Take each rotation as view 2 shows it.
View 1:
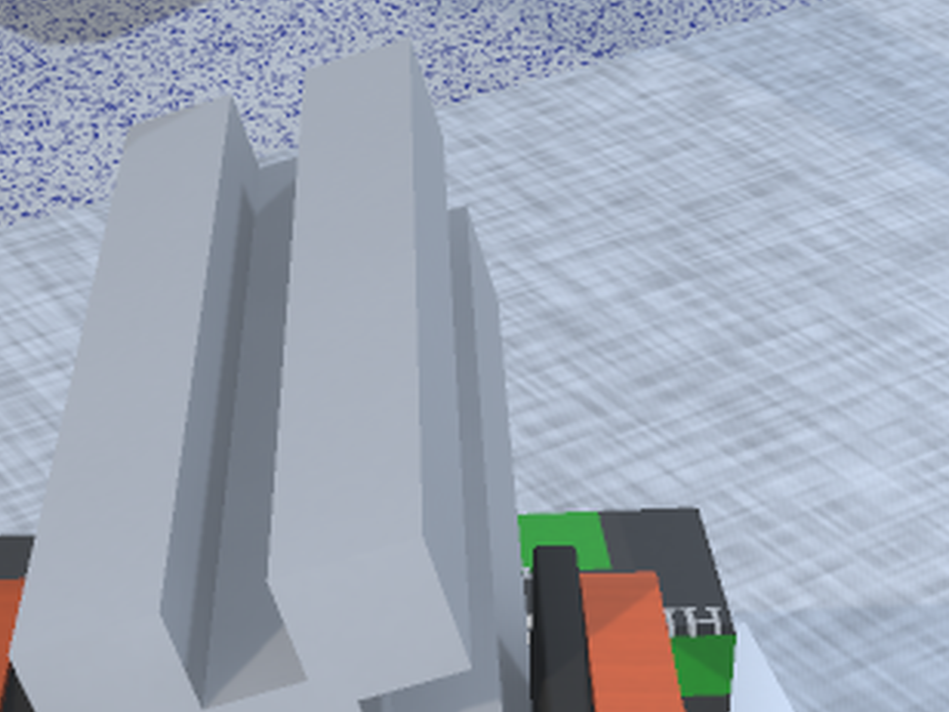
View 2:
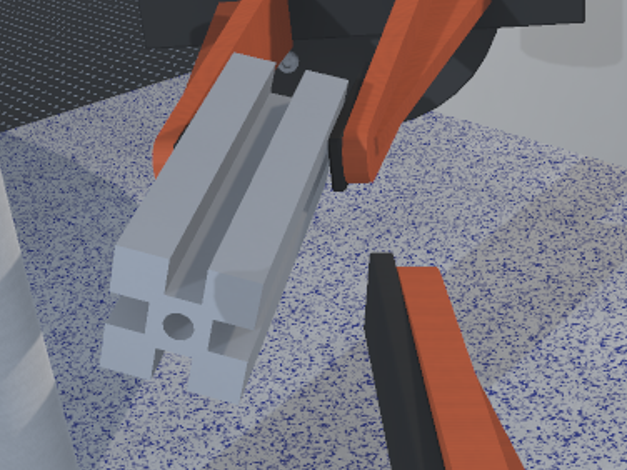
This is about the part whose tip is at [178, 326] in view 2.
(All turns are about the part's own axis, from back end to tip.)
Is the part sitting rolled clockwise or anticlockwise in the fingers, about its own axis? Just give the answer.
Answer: clockwise

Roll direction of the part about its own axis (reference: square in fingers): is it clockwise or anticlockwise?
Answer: clockwise
